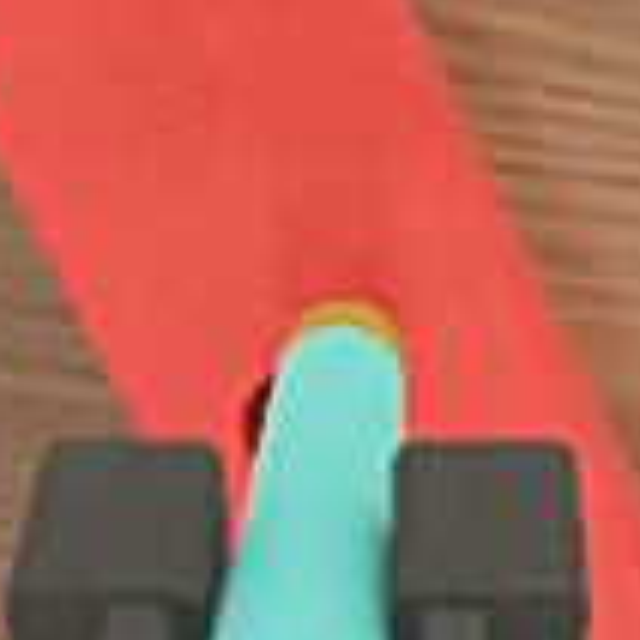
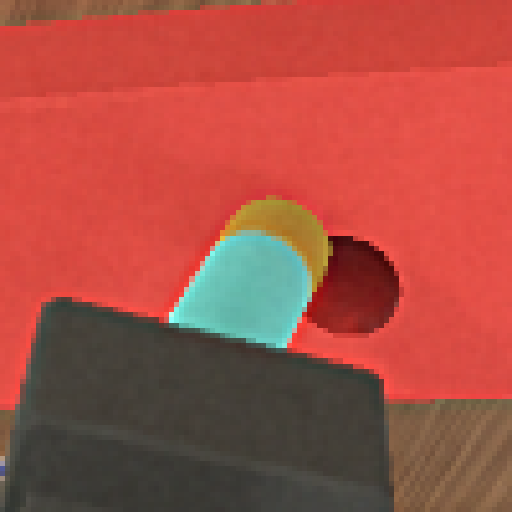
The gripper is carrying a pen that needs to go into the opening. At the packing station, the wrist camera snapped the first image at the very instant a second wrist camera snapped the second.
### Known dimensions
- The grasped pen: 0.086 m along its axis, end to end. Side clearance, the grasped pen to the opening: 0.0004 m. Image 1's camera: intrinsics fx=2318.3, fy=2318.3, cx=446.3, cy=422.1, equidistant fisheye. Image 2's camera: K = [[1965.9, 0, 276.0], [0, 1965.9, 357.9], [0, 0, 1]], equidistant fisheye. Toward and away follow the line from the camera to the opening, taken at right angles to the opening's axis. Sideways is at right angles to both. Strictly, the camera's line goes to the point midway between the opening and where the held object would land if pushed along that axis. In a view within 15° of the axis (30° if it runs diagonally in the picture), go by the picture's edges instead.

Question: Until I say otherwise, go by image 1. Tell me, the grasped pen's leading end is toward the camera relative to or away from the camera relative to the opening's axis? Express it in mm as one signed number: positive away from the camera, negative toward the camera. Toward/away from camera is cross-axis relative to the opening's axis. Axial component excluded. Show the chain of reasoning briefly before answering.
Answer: Image 1: leading end at [344, 356], opening at [305, 428]
Image 2: leading end at [280, 242], opening at [345, 286]
Let g be the gap along the axis, d the offset away from image 1's camera, and s the offset to the right in image 1
s ≈ 1.9 mm
In image 1 it looks -6.2 mm out along the axis: 0.32 g + 0.95 d - 0.02 s = -6.2
In image 2 it looks -1.1 mm out along the axis: 0.49 g + 0.09 d - 0.87 s = -1.1
Solving: g = 2.5 mm, d = -7.3 mm
=> -7.3

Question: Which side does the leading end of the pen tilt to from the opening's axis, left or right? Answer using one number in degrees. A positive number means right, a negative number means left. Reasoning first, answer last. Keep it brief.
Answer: Leading end at [344, 356]
50 mm back along its center line: [308, 601]
If it were straight, that would be at [301, 600]
The difference has a component of 6.8 px right
At about 17.23 px/mm, that's 6.8 / 17.23 = 0.4 mm
Its rear end leans asin(0.4 / 50) = 0° that way
=> 0
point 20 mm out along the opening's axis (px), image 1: [287, 515]
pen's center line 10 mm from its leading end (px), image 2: [252, 289]
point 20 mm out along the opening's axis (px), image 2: [295, 391]
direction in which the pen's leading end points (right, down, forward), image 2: [0.24, -0.46, 0.85]
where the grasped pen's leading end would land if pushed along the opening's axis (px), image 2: [286, 230]
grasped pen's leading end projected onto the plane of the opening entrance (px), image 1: [345, 347]
